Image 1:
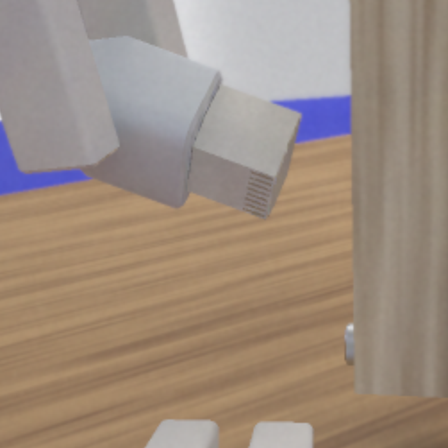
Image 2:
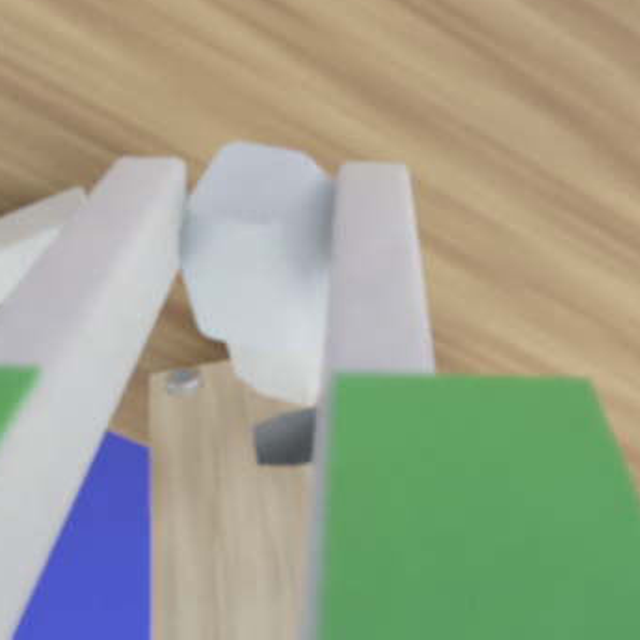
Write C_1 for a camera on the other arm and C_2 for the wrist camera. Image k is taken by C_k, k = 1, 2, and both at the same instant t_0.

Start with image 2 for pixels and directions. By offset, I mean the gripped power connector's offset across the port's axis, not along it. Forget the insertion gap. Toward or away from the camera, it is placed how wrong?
Too much toward the camera
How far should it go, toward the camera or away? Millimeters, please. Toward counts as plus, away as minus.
-2 mm
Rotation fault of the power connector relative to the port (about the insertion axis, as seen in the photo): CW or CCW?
CW
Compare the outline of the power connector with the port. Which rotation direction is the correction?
Counterclockwise
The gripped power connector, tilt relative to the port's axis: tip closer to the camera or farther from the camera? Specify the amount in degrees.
20° farther
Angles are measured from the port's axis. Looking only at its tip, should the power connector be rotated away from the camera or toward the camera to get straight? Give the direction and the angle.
Toward the camera, 20°
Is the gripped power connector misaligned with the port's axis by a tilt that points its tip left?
no
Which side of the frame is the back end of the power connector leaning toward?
Left
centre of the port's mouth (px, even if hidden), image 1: (372, 184)
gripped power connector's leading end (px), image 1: (283, 172)
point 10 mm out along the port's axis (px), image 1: (308, 183)
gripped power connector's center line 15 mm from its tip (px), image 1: (191, 138)
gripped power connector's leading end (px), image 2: (289, 359)
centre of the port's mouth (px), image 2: (296, 436)
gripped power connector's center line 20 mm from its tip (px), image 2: (268, 263)
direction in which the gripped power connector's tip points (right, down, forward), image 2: [0.09, 0.73, 0.68]
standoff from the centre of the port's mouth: 14 mm
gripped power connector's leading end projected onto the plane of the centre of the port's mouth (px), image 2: (303, 441)
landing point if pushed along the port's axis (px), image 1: (372, 173)
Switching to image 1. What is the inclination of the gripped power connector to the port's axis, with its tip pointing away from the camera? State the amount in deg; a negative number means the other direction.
7
